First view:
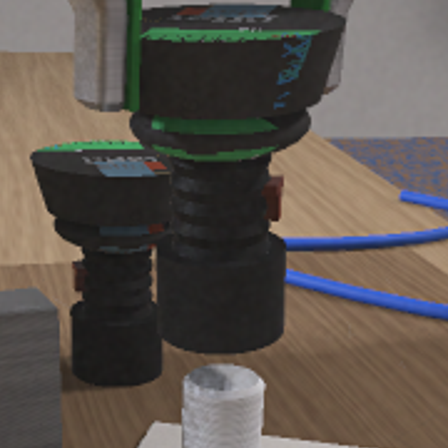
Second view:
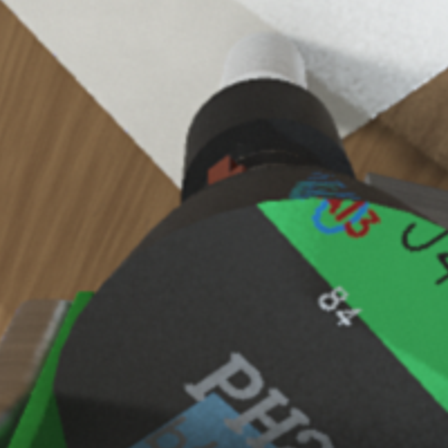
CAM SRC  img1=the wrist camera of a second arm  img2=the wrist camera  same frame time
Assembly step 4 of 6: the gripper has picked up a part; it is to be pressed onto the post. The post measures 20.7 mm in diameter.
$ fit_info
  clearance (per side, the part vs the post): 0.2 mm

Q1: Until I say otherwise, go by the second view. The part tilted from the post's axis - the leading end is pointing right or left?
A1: Left
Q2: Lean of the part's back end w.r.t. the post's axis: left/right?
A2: Right
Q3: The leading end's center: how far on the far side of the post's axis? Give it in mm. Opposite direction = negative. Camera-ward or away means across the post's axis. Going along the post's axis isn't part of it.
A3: 1.9
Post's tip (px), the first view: (224, 377)
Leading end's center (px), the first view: (221, 329)
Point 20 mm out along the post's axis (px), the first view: (227, 301)
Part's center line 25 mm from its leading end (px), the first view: (220, 232)
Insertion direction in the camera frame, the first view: [-0.03, 0.90, 0.43]
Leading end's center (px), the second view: (262, 150)
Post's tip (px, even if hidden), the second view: (262, 119)
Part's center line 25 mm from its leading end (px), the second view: (271, 210)
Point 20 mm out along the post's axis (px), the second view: (261, 158)
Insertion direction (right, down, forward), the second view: [-0.02, -0.46, 0.89]
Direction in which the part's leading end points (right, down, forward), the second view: [-0.09, -0.45, 0.89]
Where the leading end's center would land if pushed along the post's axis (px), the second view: (263, 127)
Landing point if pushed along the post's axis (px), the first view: (219, 375)
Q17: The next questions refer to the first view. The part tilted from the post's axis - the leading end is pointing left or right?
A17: Right
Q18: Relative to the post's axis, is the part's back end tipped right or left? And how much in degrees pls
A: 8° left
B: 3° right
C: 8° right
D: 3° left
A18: D
